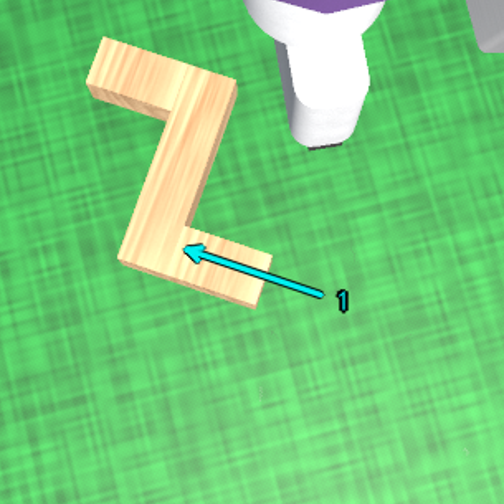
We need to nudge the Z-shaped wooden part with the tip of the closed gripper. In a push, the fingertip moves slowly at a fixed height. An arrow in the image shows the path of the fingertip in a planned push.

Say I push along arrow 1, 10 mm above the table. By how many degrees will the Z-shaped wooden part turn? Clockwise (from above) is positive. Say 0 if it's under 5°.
21
